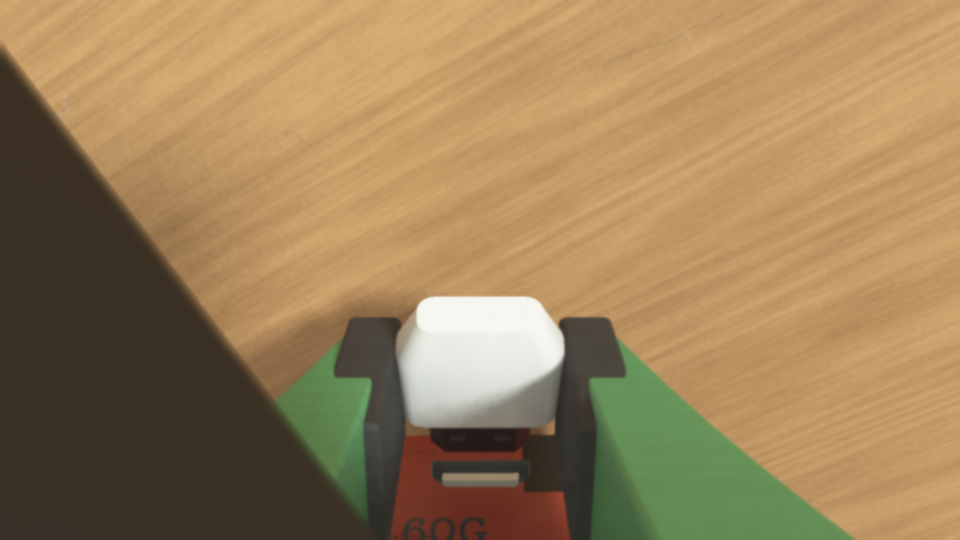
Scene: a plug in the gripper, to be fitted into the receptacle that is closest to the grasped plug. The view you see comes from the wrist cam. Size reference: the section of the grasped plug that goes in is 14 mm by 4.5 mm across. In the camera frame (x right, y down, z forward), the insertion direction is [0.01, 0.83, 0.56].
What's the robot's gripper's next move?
Tilt the plug's tail end 16° away from the camera, pivoting on its leading end. Then slide it straight in.
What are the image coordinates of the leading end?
(479, 438)
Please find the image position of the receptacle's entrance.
(480, 473)
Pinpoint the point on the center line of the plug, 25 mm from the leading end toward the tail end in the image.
(479, 335)
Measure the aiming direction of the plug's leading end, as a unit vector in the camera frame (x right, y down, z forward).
[0.00, 0.65, 0.76]
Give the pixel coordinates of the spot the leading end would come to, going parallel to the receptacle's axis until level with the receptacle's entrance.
(480, 473)
